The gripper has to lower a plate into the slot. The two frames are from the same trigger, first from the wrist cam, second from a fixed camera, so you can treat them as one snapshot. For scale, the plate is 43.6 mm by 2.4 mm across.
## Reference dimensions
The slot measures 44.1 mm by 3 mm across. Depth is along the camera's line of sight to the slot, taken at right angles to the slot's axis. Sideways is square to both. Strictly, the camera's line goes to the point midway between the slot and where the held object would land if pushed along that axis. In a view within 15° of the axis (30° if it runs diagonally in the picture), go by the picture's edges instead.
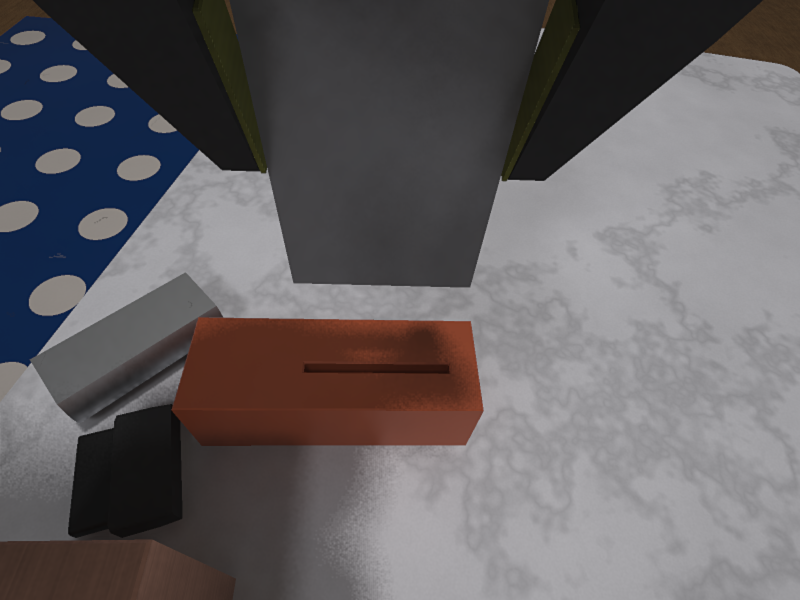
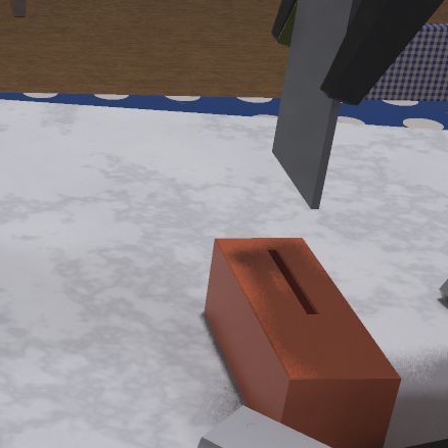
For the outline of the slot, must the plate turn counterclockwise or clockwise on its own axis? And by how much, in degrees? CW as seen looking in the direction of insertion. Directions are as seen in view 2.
Counterclockwise, 1°
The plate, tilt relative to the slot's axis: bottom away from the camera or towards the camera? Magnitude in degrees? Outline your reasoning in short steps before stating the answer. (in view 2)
Bottom at (293, 179)
50 mm back along its center line: (324, 18)
If it were straight, that would be at (323, 17)
The difference has a component of 0.7 px towards the camera
At about 0.85 px/mm, that's 0.7 / 0.85 = 0.8 mm
Its upper end leans asin(0.8 / 50) = 1° that way, so its bottom points away from the camera
=> Away, 1°
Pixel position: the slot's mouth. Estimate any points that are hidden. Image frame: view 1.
(377, 367)
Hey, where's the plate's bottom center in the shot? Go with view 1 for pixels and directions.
(382, 282)
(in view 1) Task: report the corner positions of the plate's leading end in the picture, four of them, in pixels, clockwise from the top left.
(294, 276), (469, 280), (470, 288), (293, 283)
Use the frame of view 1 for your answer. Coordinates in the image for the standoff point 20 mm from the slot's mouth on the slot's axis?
(379, 332)
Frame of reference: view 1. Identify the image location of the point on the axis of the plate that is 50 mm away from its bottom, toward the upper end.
(387, 86)
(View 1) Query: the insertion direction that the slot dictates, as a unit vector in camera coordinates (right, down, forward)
[-0.06, 0.60, 0.80]
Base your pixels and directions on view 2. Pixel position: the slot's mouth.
(291, 279)
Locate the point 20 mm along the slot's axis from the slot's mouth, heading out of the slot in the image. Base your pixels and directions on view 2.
(301, 224)
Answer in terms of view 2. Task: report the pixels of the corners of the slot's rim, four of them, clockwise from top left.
(267, 248), (276, 248), (317, 313), (307, 313)
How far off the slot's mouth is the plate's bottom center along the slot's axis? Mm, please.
35.3 mm
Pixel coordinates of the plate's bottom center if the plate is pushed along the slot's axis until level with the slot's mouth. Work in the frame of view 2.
(275, 278)
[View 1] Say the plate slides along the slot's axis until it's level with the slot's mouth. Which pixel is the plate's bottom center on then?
(378, 353)
